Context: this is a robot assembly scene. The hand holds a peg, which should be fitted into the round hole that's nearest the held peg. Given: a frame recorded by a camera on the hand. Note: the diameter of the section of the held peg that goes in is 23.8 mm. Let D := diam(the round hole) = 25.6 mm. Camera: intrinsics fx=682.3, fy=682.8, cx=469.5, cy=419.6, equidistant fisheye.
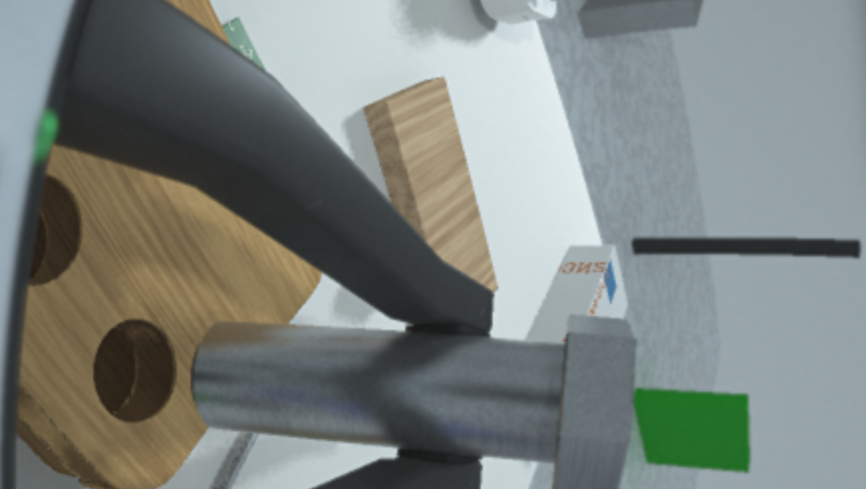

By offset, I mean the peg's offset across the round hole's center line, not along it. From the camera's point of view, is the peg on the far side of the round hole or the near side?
The far side
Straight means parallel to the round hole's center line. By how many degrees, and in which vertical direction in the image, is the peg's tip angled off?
2° up
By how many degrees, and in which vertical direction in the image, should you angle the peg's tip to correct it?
2° down
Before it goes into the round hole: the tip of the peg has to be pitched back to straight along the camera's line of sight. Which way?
Away from the lens
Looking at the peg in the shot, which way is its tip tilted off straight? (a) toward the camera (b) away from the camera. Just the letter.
a
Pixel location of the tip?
[213, 374]
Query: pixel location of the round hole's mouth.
[136, 371]
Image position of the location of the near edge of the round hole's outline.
[93, 369]
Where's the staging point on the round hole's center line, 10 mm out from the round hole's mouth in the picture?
[159, 371]
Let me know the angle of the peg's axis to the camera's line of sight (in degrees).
61 degrees
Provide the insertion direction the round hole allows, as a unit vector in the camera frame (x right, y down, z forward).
[-0.88, -0.07, 0.47]
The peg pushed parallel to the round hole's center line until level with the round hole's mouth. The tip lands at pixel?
[147, 372]
